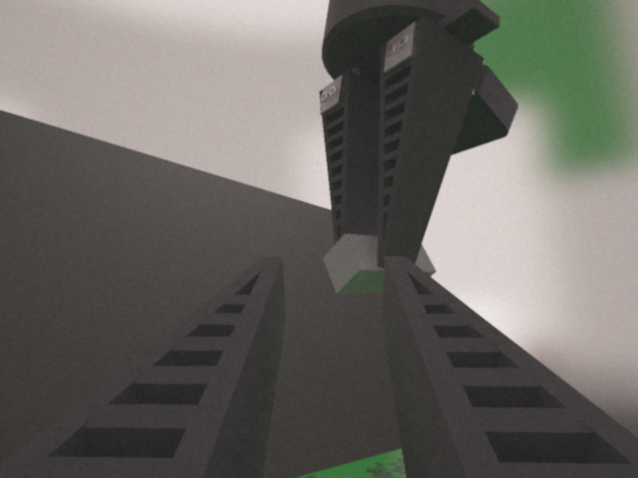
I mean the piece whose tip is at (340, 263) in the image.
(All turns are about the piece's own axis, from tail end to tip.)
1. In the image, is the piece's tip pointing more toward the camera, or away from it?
toward
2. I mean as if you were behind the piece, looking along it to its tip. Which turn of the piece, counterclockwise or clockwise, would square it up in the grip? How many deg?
counterclockwise, 29°
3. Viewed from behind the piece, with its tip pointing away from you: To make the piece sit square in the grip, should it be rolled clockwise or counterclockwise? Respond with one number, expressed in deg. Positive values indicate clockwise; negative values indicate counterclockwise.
-29
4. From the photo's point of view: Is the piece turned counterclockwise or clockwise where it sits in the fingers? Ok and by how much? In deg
counterclockwise, 29°
